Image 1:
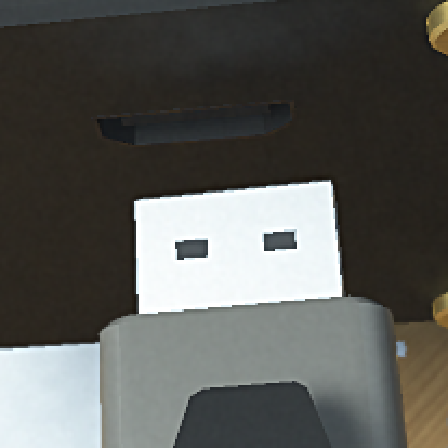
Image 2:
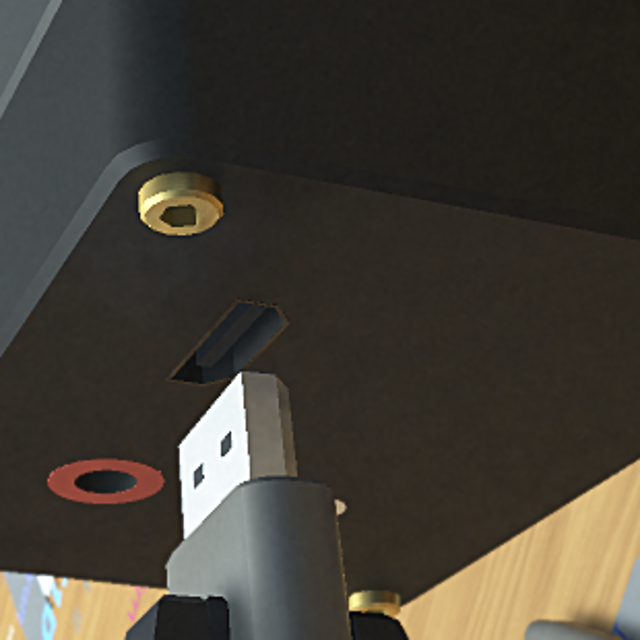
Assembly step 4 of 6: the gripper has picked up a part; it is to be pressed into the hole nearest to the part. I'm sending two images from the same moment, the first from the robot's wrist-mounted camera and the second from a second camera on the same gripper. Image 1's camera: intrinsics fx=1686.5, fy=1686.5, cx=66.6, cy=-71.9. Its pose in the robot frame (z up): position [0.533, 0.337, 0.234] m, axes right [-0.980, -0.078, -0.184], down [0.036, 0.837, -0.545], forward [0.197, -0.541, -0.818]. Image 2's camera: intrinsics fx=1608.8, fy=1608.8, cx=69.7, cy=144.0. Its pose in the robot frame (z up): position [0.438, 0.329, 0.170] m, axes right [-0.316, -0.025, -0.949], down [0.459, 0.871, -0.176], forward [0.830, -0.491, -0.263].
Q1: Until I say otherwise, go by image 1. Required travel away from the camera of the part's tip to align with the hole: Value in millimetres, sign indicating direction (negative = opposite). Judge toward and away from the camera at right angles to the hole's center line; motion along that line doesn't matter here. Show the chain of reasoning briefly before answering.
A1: Image 1: tip at (236, 200), hole at (195, 125)
Image 2: tip at (236, 409), hole at (231, 346)
Let g be the gap along the axis, d the offset away from image 1's camera, and s the offset to the right in image 1
s ≈ 2.7 mm
In image 1 it looks 5.5 mm out along the axis: 0.89 g + 0.45 d - 0.01 s = 5.5
In image 2 it looks 0.1 mm across the axis (right is positive): 0.87 d + 0.5 s = 0.1
Solving: g = 6.9 mm, d = -1.4 mm
Final answer: 1.4

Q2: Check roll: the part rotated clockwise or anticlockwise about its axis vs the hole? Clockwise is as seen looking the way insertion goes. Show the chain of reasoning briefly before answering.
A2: Across its tip, its midline runs from (141, 209) to (334, 190)
Matched to the hole, that would run from (140, 207) to (334, 192)
So it's rolled about 3° anticlockwise
Final answer: anticlockwise
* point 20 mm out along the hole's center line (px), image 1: (208, 386)
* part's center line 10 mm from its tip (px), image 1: (245, 335)
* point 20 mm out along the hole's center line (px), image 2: (246, 592)
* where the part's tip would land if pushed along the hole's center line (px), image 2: (231, 328)
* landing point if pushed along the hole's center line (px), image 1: (231, 114)

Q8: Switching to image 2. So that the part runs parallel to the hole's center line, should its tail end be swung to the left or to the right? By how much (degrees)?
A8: left, 1°

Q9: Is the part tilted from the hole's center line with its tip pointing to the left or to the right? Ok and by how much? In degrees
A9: left, 1°
